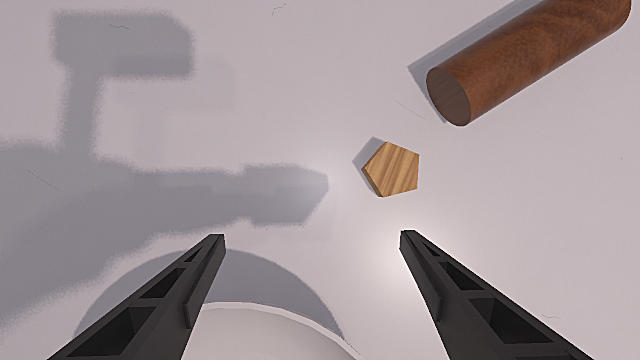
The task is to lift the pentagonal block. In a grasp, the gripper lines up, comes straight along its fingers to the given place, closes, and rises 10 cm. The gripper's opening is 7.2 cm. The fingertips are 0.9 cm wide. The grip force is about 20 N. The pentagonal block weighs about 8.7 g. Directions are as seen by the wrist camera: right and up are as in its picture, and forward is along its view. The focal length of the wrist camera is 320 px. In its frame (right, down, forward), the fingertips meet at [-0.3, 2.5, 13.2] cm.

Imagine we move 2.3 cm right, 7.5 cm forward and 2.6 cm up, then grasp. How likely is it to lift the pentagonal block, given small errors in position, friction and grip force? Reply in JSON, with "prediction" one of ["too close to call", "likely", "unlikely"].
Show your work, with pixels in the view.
Open fingertips: [296, 179] and [407, 177]
Their height above the table: 1.0 cm
Way in: a finger hits the pentagonal block at [416, 189].
Answer: {"prediction": "unlikely"}
